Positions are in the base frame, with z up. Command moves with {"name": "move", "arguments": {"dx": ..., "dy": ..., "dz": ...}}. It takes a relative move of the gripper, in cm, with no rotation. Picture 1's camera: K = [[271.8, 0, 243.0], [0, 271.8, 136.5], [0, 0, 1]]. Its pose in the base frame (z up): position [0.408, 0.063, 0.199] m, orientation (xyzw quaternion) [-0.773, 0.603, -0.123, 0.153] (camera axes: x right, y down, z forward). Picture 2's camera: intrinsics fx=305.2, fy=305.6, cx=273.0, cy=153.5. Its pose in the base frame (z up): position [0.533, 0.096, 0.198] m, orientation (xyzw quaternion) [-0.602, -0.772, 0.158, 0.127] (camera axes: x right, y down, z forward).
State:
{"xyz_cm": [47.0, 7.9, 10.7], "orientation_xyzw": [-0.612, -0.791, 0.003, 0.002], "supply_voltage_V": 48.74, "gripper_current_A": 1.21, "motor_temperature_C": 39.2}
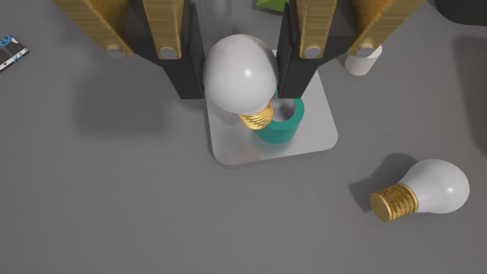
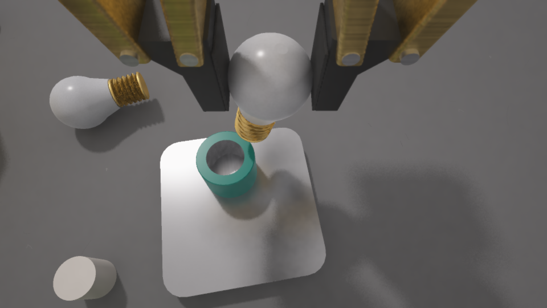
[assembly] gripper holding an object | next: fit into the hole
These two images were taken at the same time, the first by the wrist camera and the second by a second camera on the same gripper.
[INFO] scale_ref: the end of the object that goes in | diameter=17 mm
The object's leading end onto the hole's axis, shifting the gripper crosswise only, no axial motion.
{"name": "move", "arguments": {"dx": 1.3, "dy": -1.0, "dz": 0.0}}
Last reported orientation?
[-0.612, -0.791, 0.003, 0.002]
